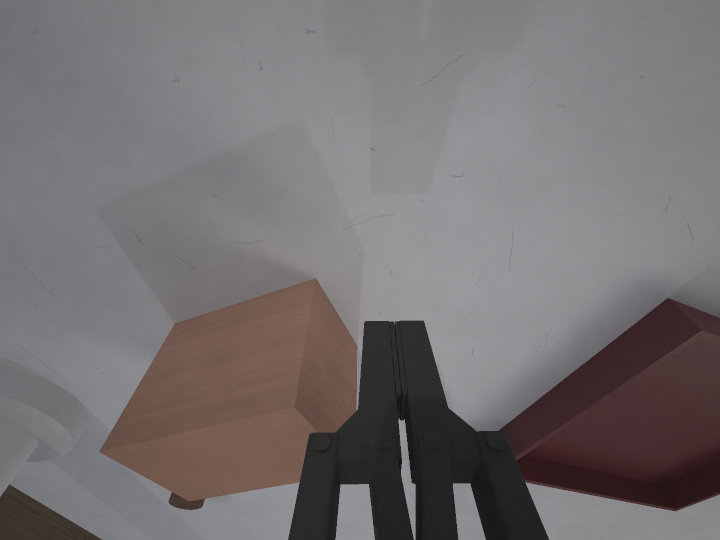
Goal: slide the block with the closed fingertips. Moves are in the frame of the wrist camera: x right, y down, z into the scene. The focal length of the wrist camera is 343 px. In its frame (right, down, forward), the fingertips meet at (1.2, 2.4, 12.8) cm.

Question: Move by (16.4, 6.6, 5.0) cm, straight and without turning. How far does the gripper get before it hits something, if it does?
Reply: All the way

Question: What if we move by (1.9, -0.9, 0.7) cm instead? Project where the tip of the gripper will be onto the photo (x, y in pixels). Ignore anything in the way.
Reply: (440, 309)

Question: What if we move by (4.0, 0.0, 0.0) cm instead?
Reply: (501, 334)

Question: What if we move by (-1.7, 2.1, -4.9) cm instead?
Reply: (339, 466)

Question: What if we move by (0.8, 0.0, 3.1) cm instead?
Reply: (403, 321)
